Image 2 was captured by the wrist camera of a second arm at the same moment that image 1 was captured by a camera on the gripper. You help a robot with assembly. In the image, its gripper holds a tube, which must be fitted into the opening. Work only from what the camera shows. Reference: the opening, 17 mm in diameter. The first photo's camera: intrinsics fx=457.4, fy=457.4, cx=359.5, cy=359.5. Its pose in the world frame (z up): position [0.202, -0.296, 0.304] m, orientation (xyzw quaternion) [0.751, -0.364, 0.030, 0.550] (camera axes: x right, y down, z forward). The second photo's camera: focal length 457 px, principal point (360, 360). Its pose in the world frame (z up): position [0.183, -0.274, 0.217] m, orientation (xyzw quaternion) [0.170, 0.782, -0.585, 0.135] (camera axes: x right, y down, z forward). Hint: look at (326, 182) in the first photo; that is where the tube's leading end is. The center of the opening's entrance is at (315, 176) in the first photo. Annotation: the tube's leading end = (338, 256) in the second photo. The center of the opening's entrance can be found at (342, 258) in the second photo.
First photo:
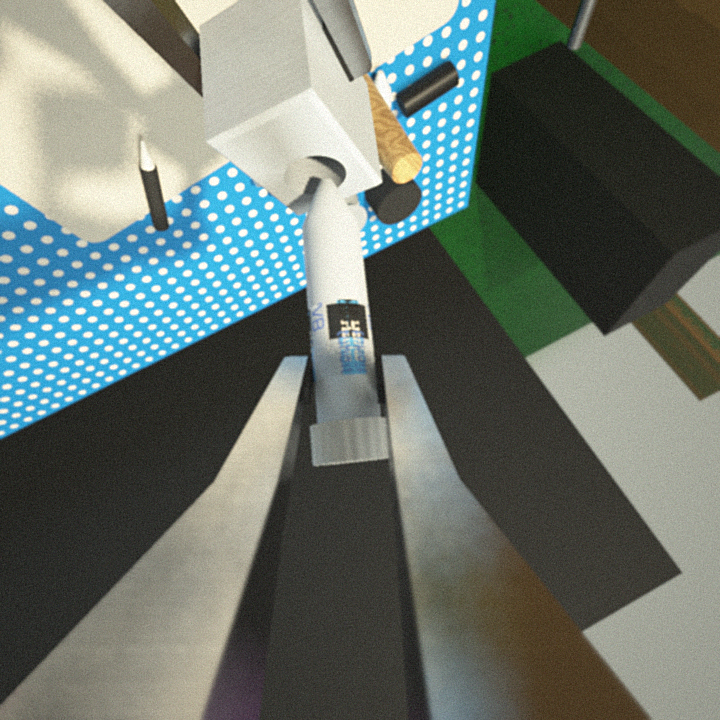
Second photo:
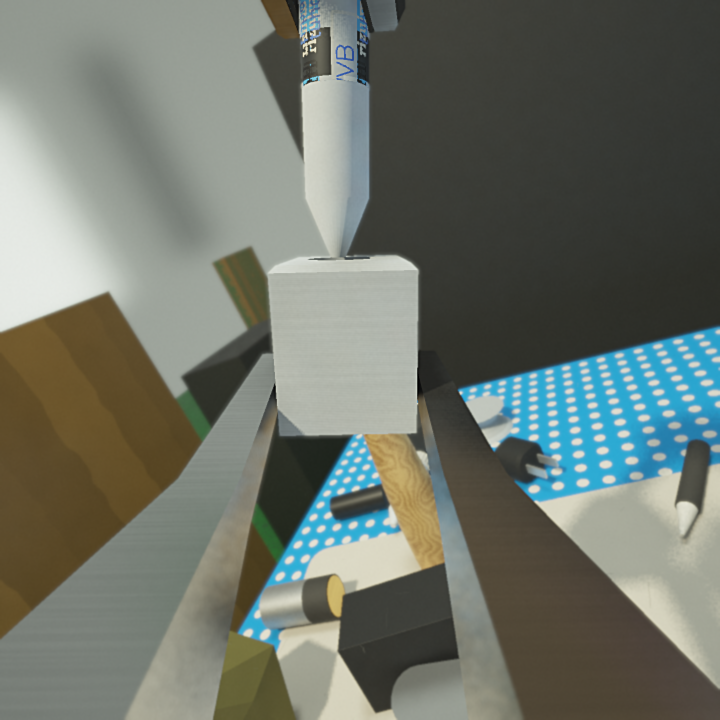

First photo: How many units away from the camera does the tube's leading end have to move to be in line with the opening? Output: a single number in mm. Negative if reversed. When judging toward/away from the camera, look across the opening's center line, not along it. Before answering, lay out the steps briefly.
The first photo: leading end at (326, 182), opening at (315, 176)
The second photo: leading end at (338, 256), opening at (342, 258)
Let g be the gap along the axis, d the offset away from the first photo's camera, and s the offset to the right in the first photo
s ≈ 2.7 mm
In the first photo it looks 1.8 mm out along the axis: 0.82 g + 0.58 d - 0.01 s = 1.8
In the second photo it looks 0.4 mm out along the axis: 1.0 g + 0.04 d + 0.02 s = 0.4
Solving: g = 0.2 mm, d = 2.8 mm
Answer: -2.8
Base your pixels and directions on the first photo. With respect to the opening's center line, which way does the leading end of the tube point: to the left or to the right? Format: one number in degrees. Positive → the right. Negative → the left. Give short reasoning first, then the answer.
Leading end at (326, 182)
50 mm back along its center line: (343, 355)
If it were straight, that would be at (347, 355)
The difference has a component of 4.2 px to the left
At about 3.93 px/mm, that's 4.2 / 3.93 = 1.1 mm
Its rear end leans asin(1.1 / 50) = 1° that way, so its leading end points to the right
Answer: 1
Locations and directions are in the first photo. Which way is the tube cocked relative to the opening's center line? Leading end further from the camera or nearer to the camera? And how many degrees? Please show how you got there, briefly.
If it were straight, the tube would be seen about 56° from end-on
It's seen about 56° from end-on
Its rear end leans 56 - 56 = 0°
Answer: 0°
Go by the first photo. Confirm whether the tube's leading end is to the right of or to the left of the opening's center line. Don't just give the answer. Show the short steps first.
Leading end at (326, 182), opening at (315, 176)
Gap along the axis ≈ 0.2 mm
Pushed straight in, it lands at (326, 181)
Its miss has a component of 9.8 px to the right
Scale that way ≈ 3.63 px/mm
Offset = 9.8 / 3.63 = 2.7 mm
Answer: Right
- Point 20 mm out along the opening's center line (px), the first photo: (323, 243)
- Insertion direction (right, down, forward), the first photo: [-0.12, -0.97, 0.22]
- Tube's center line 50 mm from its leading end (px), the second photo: (334, 28)
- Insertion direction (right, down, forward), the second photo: [0.02, 0.96, 0.26]
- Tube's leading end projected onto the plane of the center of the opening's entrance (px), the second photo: (338, 257)
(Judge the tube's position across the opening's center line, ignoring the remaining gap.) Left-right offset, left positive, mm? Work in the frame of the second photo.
1.0 mm
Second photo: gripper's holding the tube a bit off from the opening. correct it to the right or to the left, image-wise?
to the right
